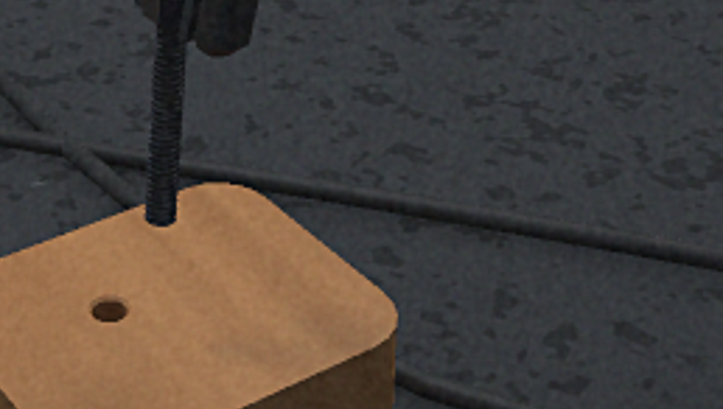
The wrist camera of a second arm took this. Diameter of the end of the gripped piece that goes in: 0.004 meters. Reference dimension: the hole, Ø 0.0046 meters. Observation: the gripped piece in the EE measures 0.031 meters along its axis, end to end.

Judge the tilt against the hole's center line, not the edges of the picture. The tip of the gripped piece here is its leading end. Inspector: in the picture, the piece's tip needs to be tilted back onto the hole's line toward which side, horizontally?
Right
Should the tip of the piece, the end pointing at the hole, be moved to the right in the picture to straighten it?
Yes
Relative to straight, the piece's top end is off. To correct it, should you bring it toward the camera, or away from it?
toward
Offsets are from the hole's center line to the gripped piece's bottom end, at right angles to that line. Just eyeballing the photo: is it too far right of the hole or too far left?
It's too far right.
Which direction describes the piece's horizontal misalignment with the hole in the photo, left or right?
Right
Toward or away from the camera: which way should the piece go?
Away from the camera
